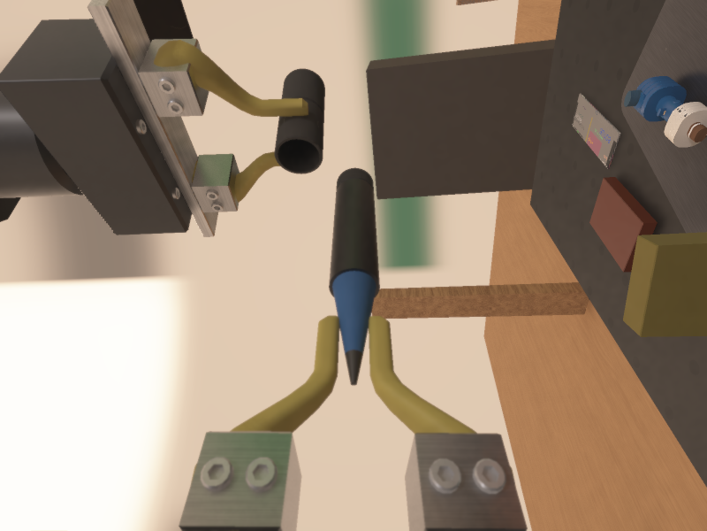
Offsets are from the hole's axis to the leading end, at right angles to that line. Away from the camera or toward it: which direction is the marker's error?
Away from the camera.
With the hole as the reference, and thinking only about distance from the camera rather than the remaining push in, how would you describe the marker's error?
Further from the camera than the target
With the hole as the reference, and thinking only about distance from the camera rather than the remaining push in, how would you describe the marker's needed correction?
Closer to the camera
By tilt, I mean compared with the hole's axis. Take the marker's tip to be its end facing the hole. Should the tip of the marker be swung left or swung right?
It should be swung left.
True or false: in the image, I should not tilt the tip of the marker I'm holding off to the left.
False
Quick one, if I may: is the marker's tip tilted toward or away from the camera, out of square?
Away
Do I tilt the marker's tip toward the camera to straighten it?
Yes.
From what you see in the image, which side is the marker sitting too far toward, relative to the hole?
The right
